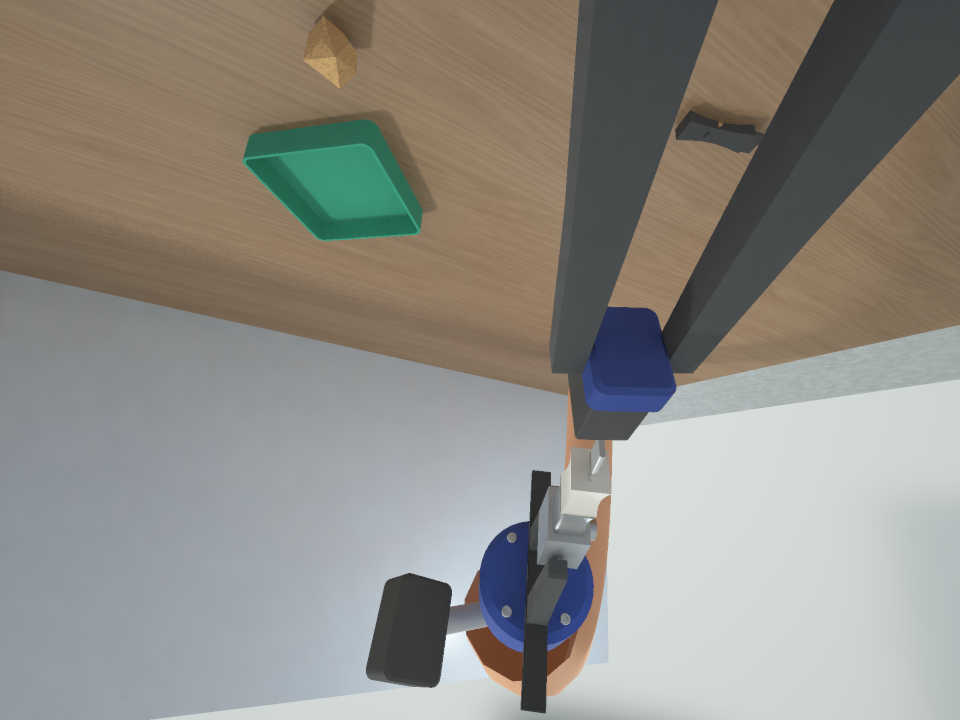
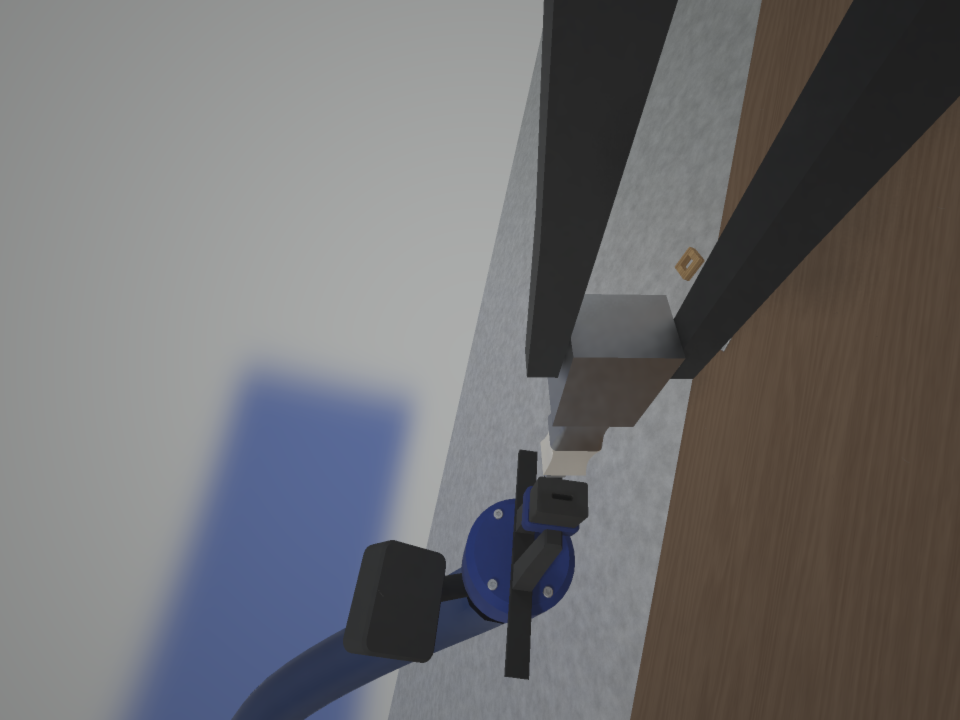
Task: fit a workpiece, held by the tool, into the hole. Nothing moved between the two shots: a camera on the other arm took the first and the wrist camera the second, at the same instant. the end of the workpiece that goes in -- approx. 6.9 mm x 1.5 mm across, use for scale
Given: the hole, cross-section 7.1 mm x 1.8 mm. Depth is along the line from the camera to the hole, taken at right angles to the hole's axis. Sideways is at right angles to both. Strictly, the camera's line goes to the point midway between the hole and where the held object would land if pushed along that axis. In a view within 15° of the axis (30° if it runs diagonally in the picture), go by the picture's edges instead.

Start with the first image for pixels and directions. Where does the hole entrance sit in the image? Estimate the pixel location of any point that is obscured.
(597, 404)

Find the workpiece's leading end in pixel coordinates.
(601, 445)

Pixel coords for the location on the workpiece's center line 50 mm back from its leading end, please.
(569, 513)

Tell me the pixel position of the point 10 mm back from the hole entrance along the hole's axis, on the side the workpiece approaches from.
(587, 423)

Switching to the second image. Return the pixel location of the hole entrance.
(562, 496)

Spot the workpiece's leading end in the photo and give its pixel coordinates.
(555, 475)

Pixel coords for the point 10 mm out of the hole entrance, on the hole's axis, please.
(570, 488)

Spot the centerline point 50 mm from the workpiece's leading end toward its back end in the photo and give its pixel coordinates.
(588, 401)

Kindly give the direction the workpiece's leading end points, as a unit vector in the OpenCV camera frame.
[-0.02, 0.56, 0.83]

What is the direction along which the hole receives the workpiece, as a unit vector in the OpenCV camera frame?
[-0.08, 0.53, 0.85]

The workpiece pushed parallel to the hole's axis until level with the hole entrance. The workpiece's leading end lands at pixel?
(548, 485)

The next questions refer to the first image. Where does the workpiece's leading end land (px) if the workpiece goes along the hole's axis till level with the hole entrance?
(614, 425)

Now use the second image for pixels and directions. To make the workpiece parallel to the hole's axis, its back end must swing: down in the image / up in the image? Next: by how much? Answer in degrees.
down, 2 deg

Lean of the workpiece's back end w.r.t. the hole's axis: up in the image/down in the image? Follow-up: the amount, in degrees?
up, 2 deg

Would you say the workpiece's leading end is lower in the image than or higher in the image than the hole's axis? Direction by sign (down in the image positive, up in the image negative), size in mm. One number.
-3.8

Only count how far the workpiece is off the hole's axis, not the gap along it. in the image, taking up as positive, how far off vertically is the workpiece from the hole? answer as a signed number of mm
+3.8 mm

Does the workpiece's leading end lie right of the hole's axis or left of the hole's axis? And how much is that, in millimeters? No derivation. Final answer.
left, 4.8 mm

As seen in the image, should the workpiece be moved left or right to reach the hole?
Right

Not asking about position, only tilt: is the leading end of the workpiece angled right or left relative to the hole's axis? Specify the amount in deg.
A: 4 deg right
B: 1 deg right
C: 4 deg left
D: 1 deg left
A

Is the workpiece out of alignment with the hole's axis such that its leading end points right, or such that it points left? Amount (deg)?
right, 4 deg

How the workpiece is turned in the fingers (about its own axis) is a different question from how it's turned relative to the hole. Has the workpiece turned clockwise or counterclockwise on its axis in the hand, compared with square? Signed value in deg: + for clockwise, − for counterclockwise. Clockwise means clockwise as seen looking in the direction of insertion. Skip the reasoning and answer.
0

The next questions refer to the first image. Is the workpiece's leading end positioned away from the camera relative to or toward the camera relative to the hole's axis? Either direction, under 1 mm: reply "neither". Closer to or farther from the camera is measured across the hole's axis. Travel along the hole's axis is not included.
toward

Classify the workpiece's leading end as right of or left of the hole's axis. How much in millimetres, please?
right, 5.6 mm
